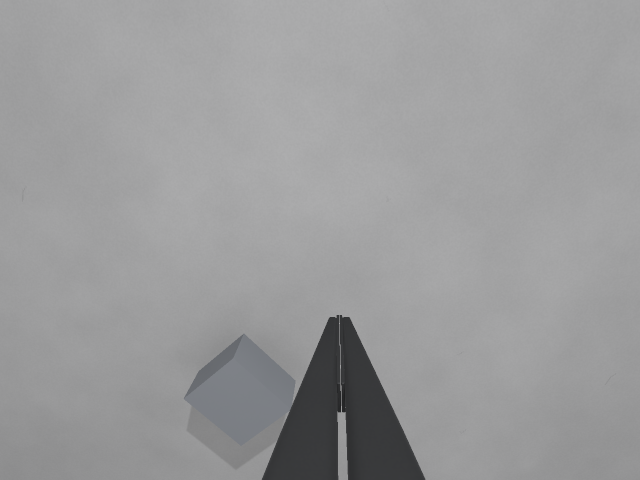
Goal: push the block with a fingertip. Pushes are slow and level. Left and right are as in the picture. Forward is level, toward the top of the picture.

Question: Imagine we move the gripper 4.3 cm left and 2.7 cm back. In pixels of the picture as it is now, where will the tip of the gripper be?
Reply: (235, 382)

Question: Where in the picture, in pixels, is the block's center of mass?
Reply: (242, 389)

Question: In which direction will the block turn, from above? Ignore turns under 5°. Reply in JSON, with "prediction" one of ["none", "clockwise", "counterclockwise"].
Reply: {"prediction": "counterclockwise"}

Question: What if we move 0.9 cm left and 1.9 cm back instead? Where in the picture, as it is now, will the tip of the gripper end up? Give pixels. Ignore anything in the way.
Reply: (316, 366)

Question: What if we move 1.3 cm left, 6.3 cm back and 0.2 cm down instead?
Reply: (308, 447)
